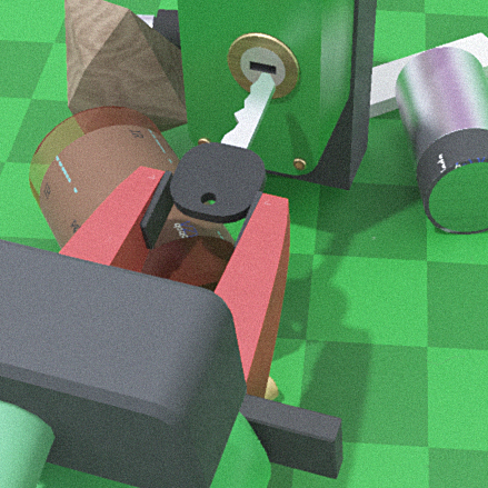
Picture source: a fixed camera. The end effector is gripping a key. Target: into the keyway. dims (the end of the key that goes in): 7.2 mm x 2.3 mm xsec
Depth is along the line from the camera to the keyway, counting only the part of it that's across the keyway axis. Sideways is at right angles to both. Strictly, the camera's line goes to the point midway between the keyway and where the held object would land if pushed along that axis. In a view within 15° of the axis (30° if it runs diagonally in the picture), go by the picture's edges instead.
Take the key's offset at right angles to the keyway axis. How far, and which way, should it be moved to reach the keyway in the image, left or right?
1.9 mm left

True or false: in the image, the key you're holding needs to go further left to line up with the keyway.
True

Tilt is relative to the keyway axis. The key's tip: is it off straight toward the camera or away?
Toward, by 10°.

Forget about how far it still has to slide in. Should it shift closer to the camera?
No
